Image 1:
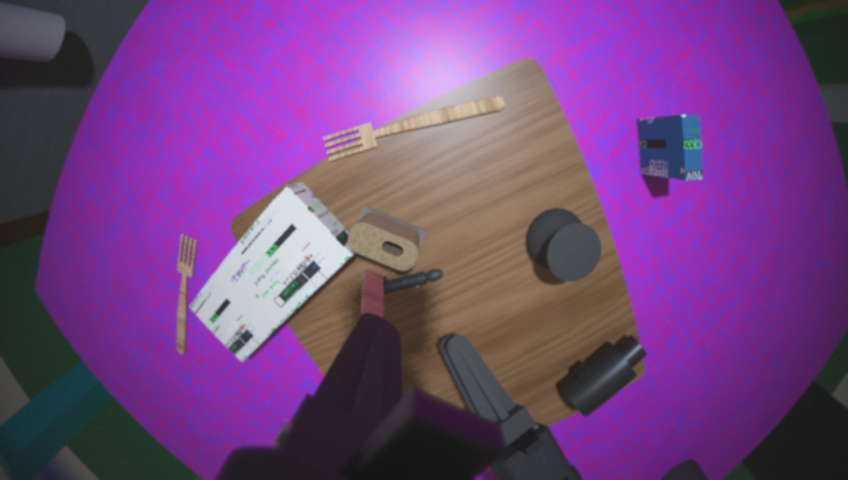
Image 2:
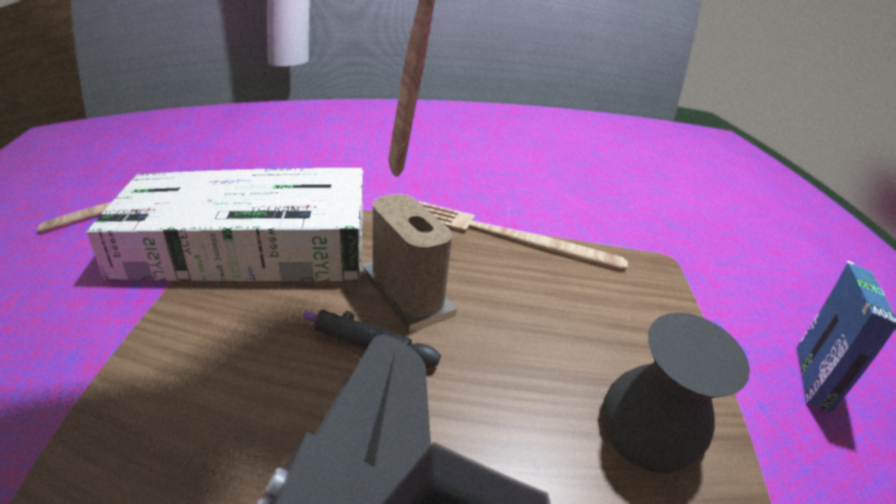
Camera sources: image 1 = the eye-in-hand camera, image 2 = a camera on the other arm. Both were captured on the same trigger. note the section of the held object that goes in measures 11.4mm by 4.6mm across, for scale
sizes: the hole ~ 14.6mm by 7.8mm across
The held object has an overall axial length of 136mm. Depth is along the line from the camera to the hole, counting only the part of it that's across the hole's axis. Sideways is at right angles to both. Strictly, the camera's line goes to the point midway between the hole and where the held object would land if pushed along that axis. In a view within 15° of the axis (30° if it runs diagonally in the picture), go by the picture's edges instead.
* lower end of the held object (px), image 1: (374, 272)
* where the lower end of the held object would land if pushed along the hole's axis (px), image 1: (379, 260)
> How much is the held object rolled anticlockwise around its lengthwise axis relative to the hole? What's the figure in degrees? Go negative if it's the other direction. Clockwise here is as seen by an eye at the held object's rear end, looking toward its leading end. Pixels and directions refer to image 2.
-10
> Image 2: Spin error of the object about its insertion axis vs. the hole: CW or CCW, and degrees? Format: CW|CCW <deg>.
CW 10
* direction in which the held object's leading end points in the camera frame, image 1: [-0.12, -0.23, 0.97]
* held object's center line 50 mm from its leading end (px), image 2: (416, 51)
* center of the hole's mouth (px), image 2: (420, 224)
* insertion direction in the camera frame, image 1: [0.01, -0.24, 0.97]
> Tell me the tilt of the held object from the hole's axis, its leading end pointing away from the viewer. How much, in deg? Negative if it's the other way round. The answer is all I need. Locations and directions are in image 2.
4
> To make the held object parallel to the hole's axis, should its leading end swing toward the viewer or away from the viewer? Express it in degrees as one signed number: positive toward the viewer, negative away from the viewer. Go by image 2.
4
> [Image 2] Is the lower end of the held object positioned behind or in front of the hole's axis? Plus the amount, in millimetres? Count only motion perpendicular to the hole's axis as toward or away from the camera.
in front, 0.9 mm
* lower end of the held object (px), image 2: (394, 172)
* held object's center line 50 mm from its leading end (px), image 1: (372, 306)
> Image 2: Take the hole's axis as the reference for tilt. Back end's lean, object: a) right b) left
a
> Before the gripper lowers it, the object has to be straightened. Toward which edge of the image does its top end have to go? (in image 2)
Left
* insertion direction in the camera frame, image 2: [-0.09, 0.82, 0.56]
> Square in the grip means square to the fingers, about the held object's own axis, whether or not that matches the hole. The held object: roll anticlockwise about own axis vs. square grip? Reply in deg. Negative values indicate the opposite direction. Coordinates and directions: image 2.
0
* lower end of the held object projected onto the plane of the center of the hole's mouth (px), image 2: (392, 223)
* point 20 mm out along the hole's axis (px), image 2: (423, 182)
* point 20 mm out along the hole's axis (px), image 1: (389, 257)
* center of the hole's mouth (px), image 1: (392, 248)
